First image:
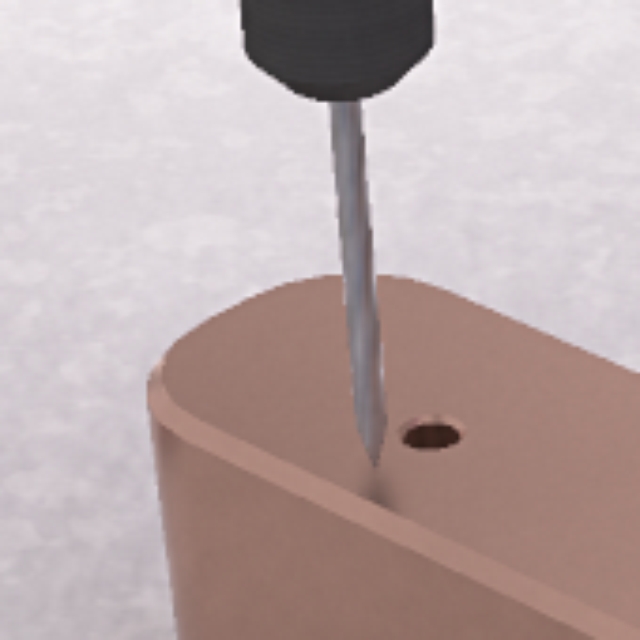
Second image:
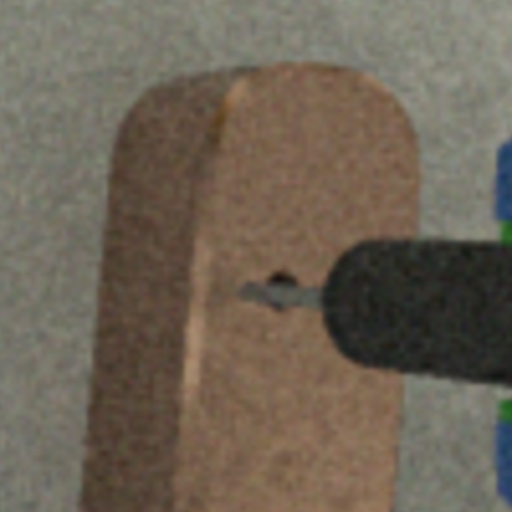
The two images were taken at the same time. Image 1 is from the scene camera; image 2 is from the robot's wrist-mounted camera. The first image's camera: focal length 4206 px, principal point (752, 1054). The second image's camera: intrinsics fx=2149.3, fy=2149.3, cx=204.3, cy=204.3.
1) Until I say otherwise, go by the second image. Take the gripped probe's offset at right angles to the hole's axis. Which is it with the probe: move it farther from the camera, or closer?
Move it farther from the camera, 5 mm.
